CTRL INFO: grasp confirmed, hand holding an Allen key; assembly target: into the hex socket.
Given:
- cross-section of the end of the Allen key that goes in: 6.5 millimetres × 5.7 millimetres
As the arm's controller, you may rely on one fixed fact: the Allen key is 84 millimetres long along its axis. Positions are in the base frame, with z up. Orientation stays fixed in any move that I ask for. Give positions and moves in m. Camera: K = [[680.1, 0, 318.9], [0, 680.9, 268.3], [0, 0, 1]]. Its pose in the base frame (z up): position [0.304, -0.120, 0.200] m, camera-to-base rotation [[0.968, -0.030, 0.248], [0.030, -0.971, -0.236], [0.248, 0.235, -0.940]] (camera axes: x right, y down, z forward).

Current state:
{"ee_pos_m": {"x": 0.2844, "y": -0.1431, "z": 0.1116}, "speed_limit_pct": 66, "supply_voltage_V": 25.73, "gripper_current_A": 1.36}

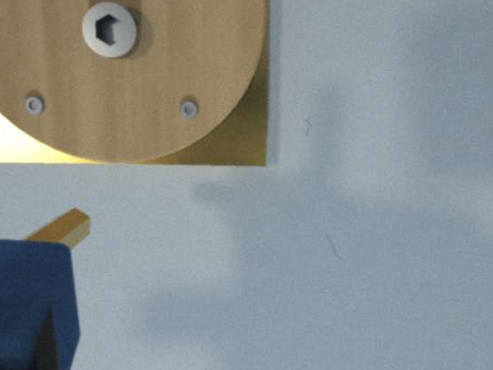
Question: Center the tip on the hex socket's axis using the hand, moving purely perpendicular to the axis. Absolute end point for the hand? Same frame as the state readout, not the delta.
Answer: {"x": 0.2855, "y": -0.1035, "z": 0.1117}

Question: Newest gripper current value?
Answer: 1.36 A
